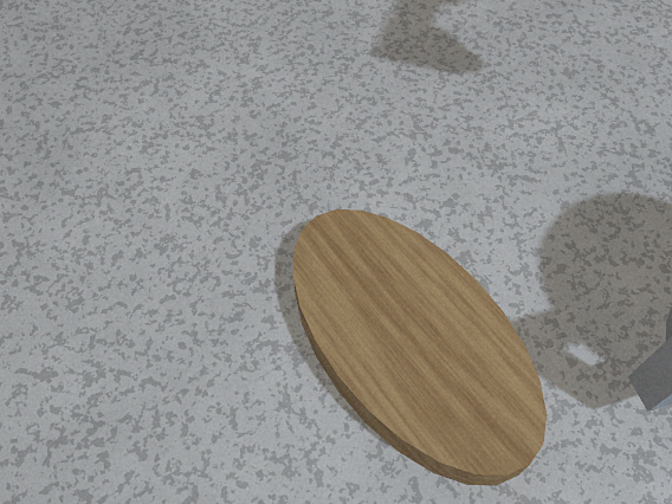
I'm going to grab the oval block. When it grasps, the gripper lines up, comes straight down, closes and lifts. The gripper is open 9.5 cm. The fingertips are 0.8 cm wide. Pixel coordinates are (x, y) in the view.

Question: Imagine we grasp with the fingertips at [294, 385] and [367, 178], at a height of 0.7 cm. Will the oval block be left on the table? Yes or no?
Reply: Yes
